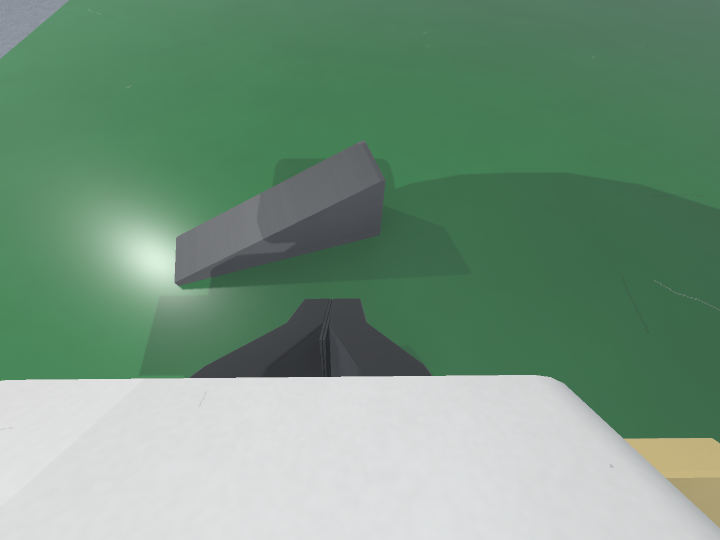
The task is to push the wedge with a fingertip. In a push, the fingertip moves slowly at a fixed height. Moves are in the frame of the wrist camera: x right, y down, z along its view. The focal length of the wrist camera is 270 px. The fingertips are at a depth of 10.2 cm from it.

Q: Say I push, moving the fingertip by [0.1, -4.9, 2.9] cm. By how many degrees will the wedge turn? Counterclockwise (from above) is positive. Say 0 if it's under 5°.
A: 22

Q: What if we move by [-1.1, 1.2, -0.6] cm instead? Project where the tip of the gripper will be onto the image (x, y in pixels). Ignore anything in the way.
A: [300, 362]

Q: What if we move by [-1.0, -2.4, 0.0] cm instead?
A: [306, 260]
